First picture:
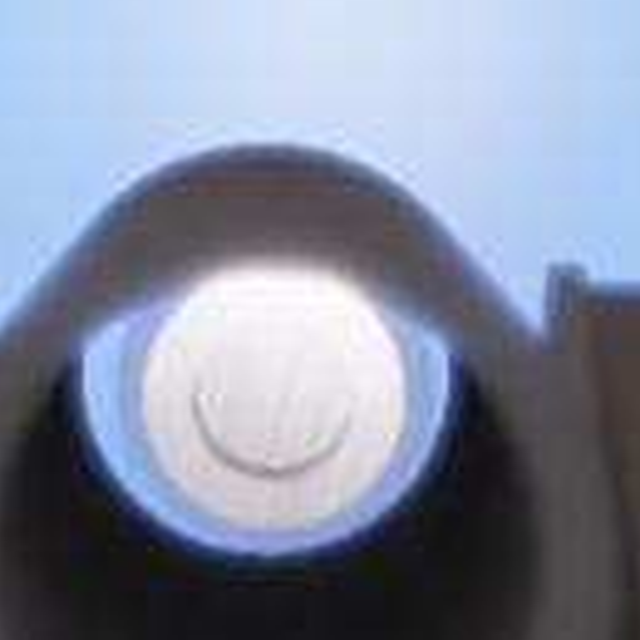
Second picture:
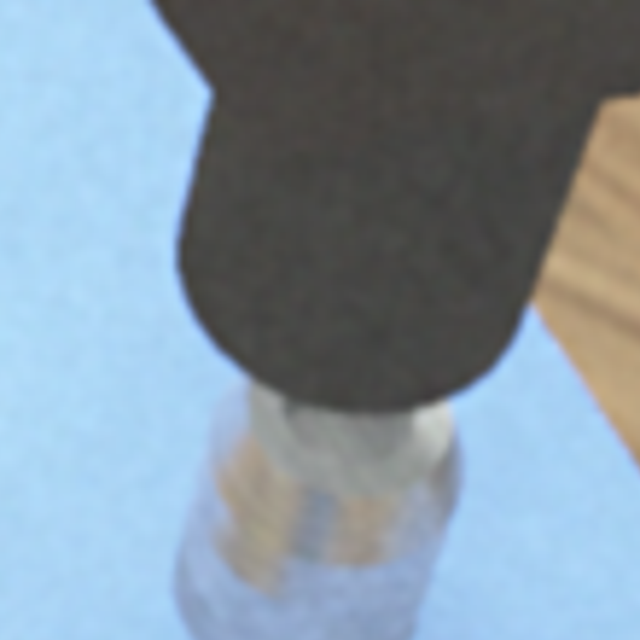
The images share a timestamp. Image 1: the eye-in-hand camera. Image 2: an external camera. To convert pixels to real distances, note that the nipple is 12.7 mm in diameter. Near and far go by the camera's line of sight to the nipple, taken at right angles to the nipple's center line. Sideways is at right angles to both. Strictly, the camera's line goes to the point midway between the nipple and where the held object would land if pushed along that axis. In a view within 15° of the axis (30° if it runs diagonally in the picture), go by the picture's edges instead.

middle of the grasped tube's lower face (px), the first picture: (265, 370)
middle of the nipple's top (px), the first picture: (273, 399)
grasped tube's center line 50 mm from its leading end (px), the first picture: (265, 549)
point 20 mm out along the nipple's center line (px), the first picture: (261, 454)
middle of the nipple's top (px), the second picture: (348, 409)
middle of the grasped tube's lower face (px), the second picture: (350, 269)
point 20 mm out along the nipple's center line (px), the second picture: (414, 186)
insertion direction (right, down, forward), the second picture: [0.05, 0.57, 0.82]
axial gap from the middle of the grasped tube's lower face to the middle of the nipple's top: 10.5 mm
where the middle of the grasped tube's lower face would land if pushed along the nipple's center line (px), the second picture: (318, 383)
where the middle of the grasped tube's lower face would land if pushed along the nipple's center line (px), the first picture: (271, 347)

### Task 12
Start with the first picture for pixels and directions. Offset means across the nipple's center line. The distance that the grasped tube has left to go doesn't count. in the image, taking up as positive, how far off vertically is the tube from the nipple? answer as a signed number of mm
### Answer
+2.0 mm

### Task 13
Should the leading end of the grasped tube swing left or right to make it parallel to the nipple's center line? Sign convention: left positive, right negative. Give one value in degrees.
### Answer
-1

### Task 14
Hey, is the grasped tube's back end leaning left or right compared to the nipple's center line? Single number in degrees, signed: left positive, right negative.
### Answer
-1

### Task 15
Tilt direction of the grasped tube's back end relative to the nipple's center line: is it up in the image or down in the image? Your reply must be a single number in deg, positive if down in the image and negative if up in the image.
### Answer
0
